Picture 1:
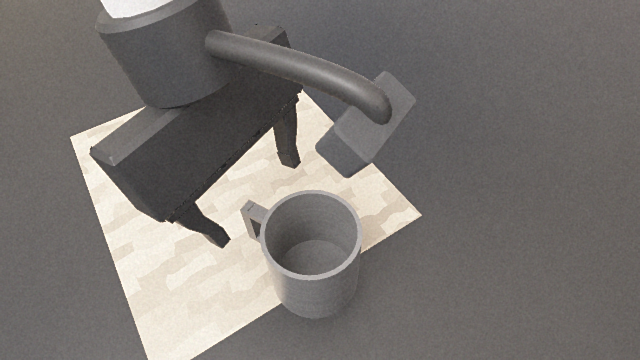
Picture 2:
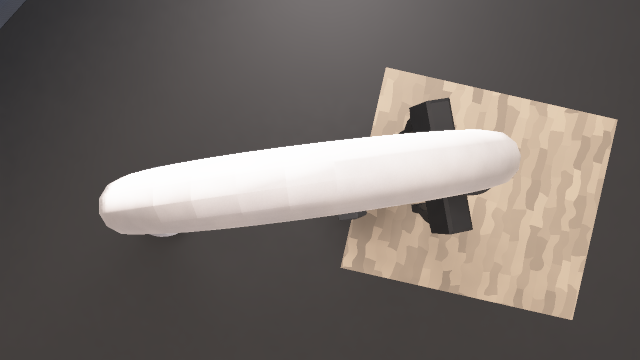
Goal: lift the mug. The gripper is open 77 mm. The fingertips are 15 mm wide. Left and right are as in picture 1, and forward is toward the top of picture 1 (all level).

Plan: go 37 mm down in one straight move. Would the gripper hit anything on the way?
No
